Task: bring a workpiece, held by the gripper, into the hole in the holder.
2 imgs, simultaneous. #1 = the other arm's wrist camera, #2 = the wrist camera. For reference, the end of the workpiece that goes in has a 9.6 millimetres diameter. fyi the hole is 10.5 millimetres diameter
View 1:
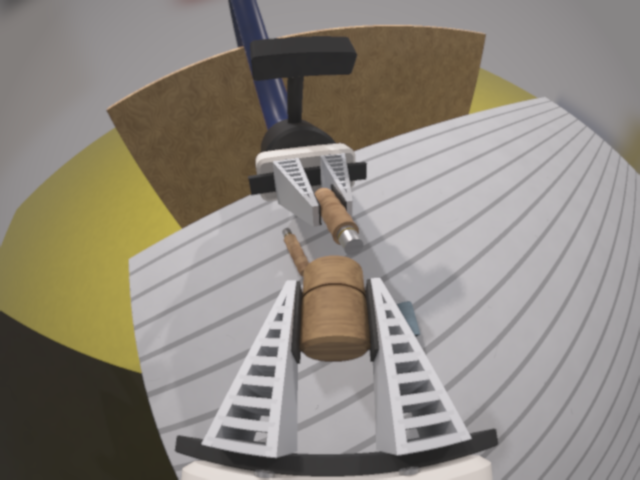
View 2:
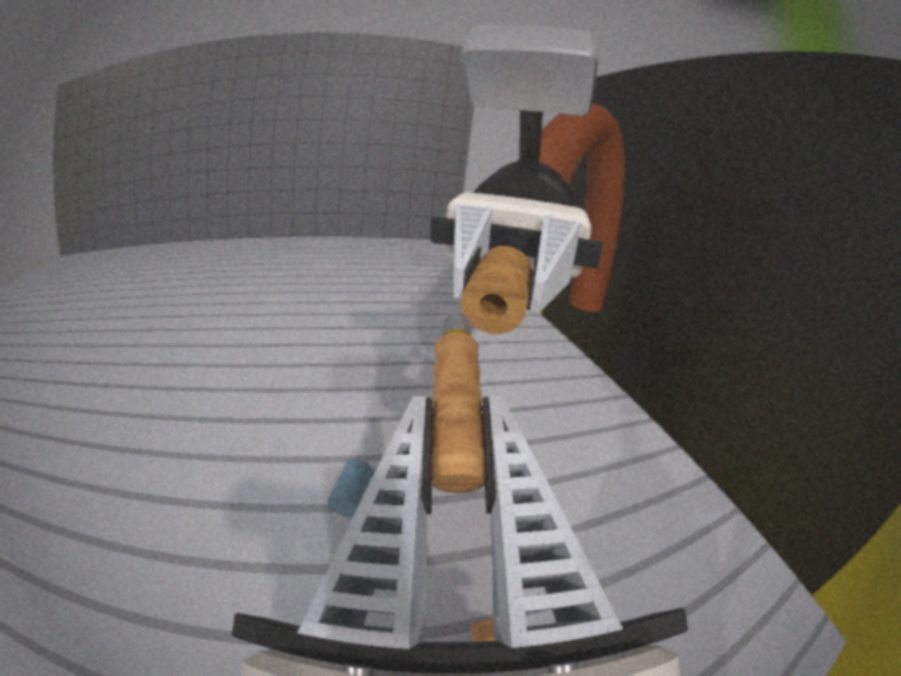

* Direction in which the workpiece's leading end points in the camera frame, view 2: [-0.01, -0.70, 0.72]
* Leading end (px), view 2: [456, 323]
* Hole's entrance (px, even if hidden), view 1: [333, 274]
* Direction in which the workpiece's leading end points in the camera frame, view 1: [0.25, 0.54, -0.81]
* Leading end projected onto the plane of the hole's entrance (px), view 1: [357, 274]
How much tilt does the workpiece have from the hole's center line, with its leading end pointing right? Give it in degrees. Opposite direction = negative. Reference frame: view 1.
16
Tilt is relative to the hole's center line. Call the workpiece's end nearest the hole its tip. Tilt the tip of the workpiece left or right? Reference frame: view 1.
Left
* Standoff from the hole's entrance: 15.3 mm
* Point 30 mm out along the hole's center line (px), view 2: [476, 354]
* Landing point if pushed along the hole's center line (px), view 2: [467, 302]
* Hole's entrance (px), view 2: [493, 306]
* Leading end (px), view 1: [354, 247]
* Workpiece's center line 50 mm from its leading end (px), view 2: [458, 464]
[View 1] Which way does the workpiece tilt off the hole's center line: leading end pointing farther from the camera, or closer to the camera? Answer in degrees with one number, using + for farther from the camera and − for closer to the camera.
-9
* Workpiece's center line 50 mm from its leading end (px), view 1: [325, 200]
